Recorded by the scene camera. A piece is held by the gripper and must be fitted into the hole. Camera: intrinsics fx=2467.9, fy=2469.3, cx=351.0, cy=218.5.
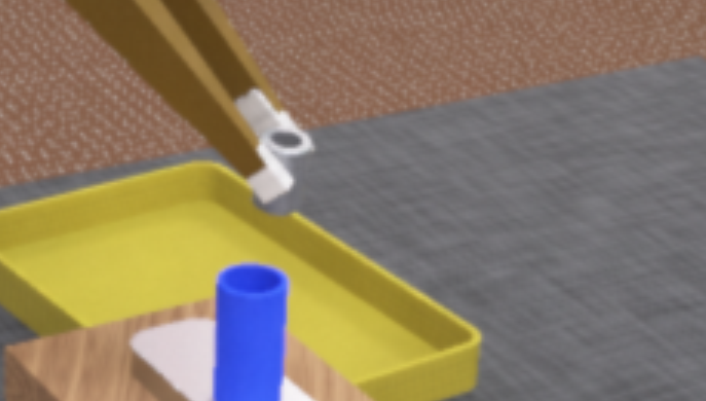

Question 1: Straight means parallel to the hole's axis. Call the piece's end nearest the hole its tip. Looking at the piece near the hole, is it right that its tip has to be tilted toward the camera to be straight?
Yes
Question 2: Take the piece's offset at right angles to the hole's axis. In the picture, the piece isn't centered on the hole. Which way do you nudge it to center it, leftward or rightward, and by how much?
Leftward, 5.8 mm
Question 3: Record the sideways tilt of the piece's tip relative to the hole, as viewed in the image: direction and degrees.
Left, 5°
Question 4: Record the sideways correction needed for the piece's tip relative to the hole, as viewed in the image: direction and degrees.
Right, 5°
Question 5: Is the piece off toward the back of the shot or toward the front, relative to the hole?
Toward the back
